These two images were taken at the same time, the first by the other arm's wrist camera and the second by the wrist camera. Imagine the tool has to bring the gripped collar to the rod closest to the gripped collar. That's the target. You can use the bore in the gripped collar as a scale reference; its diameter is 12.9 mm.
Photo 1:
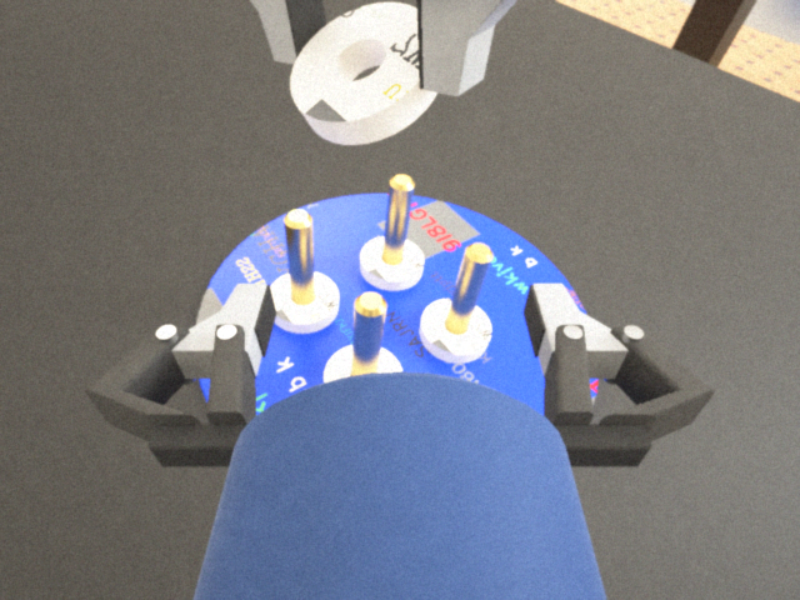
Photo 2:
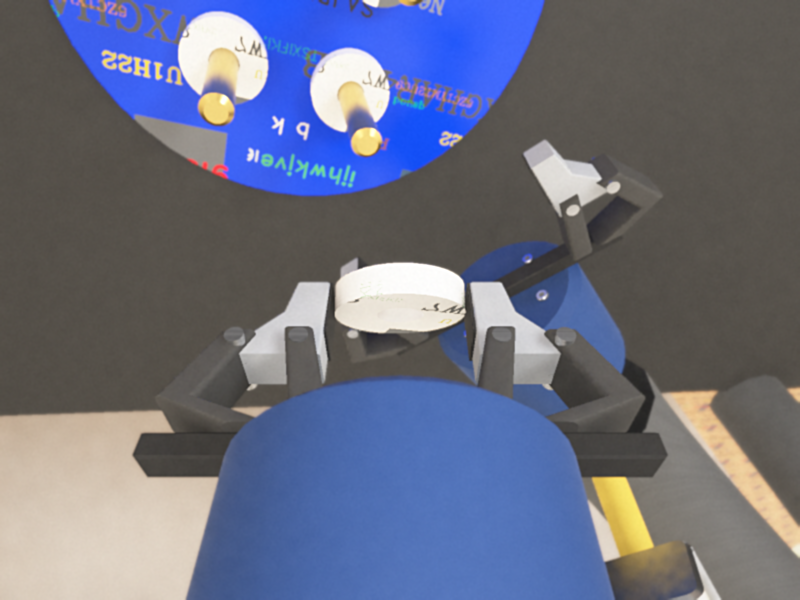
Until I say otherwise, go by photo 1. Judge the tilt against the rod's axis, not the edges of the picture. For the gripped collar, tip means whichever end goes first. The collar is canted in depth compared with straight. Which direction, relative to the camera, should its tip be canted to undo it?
Toward the camera

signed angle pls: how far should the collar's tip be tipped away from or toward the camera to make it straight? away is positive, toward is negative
-18.7°

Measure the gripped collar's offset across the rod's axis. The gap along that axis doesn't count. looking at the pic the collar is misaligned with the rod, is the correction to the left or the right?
to the right

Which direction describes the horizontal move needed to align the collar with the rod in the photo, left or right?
Right

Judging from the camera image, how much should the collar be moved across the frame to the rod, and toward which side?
5 mm toward the right

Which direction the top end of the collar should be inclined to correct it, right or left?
It should be inclined to the right.

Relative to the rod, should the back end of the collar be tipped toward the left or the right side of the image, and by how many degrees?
Toward the right side, 23.2 degrees

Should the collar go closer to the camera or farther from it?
Farther

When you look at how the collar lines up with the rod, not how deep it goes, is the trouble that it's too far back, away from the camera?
No
